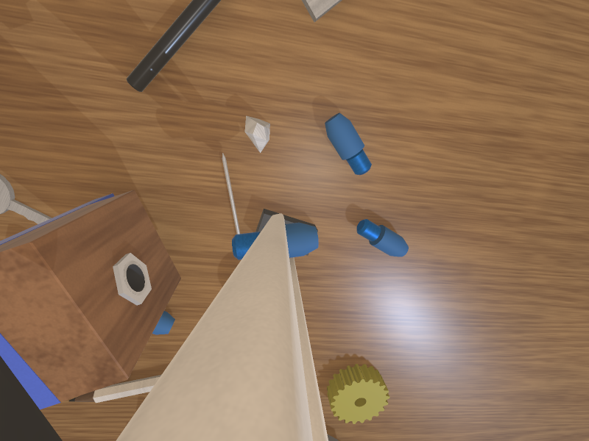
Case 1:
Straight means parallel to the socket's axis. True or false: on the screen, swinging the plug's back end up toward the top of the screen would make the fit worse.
False
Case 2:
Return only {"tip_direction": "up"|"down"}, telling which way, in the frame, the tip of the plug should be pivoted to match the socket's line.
{"tip_direction": "down"}
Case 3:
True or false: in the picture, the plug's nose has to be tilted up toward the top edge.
False
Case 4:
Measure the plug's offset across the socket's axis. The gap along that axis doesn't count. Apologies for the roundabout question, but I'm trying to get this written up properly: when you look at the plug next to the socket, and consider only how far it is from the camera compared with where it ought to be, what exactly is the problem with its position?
It's too far from the camera
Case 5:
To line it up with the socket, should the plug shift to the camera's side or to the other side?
the camera's side
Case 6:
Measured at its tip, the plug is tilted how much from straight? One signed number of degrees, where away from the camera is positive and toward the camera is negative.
-6.3°
